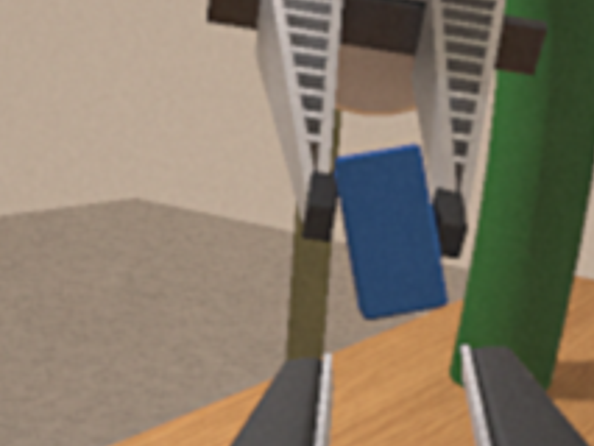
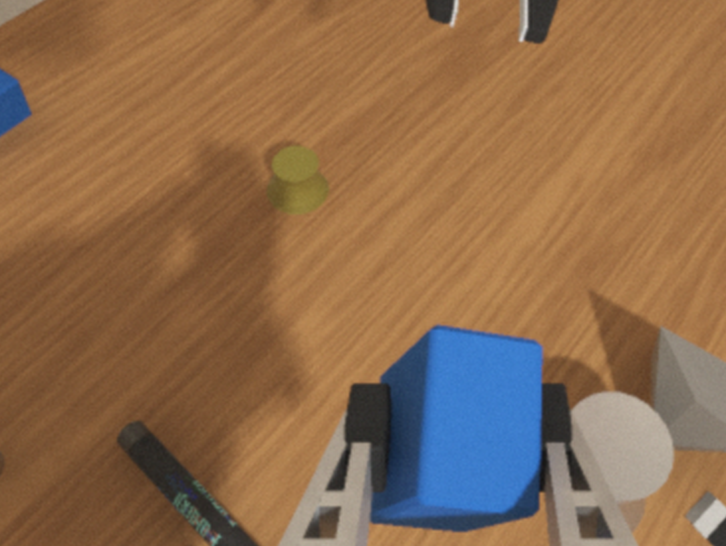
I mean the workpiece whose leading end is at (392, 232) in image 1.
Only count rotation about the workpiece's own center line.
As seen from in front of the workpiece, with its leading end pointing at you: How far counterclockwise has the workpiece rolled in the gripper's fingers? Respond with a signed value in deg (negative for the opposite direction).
18
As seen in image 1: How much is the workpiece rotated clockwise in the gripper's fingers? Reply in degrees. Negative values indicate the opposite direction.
-18
